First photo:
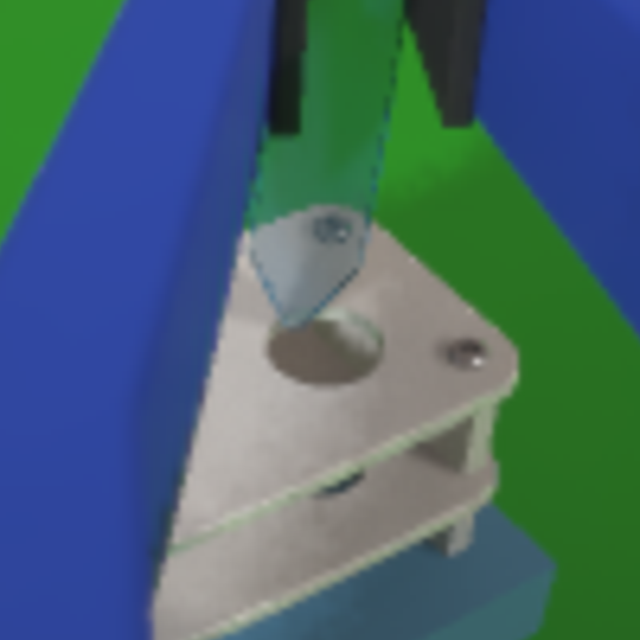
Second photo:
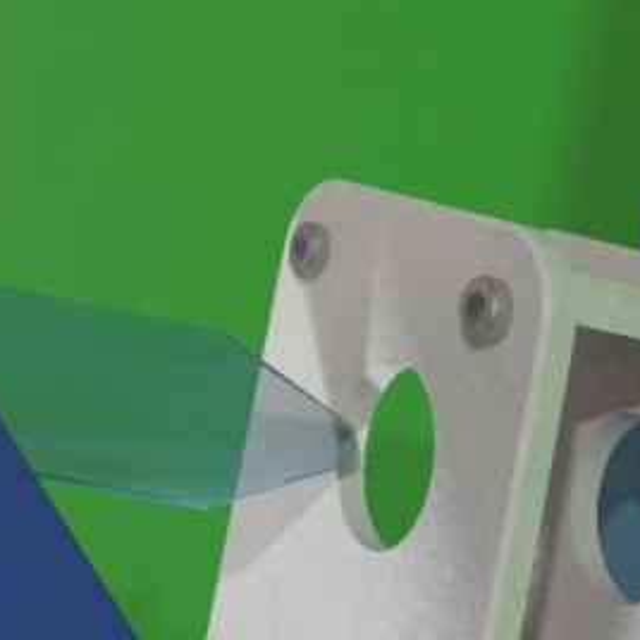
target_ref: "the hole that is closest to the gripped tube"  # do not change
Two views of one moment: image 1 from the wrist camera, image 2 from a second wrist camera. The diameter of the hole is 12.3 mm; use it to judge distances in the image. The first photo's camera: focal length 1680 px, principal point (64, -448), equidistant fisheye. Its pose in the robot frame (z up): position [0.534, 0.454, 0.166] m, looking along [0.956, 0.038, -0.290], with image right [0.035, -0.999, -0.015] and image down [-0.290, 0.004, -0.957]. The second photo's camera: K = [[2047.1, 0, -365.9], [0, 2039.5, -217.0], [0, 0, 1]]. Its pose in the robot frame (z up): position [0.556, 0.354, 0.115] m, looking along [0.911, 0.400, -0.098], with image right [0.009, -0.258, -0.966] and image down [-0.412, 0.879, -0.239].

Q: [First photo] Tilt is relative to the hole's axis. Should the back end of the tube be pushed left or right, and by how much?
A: Left, 3°

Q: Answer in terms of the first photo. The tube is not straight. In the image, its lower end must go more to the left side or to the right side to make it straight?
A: right

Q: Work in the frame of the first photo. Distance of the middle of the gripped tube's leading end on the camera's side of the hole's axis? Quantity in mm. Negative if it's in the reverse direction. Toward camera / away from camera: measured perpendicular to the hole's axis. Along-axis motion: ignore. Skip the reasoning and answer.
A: -3.2

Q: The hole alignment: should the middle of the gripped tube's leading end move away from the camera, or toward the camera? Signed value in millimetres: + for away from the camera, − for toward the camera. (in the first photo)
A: -3.2

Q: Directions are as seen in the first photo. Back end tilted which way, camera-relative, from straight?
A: Toward the camera.

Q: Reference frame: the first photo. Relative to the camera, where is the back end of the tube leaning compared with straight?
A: Toward the camera
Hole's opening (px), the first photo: (324, 345)
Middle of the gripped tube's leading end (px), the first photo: (294, 320)
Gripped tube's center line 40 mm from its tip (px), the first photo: (340, 21)
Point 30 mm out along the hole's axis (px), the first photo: (346, 112)
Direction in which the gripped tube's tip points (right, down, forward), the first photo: [-0.02, 0.93, 0.38]
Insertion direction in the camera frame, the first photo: [0.01, 0.96, 0.29]
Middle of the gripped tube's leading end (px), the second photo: (345, 445)
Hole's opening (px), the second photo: (383, 453)
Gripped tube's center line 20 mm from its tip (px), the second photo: (74, 392)
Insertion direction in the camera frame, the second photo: [0.97, 0.24, 0.10]
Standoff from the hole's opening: 0.3 mm
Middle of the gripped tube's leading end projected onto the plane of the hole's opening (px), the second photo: (349, 445)
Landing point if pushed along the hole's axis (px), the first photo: (294, 322)
